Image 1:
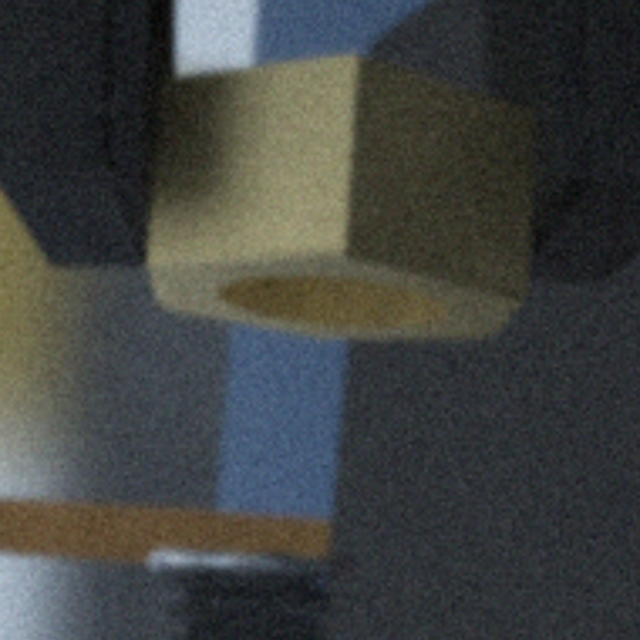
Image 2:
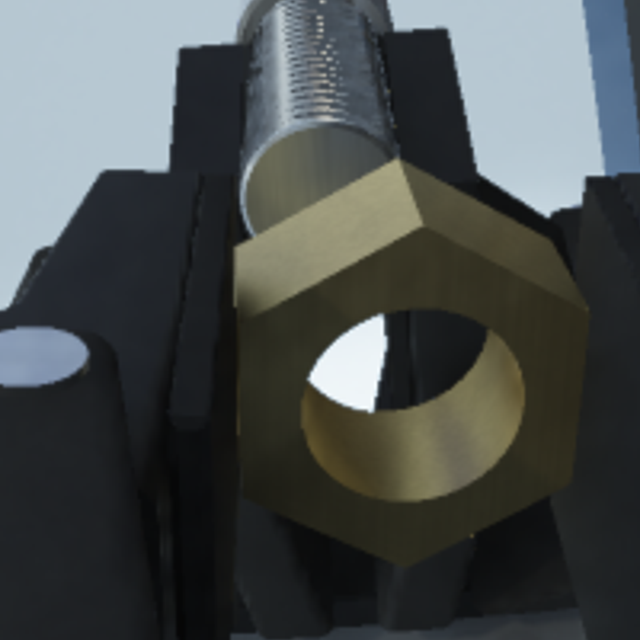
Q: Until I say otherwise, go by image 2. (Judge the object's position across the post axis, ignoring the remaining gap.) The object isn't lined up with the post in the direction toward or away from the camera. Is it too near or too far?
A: Too far

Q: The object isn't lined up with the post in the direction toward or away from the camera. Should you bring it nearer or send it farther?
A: Nearer

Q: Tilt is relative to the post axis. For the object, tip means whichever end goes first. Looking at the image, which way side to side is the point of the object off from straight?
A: Left

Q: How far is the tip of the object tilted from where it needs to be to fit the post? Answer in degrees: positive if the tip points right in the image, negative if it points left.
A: -4°

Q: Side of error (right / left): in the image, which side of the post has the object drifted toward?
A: Right

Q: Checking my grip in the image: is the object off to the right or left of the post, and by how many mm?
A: Right, 3.7 mm
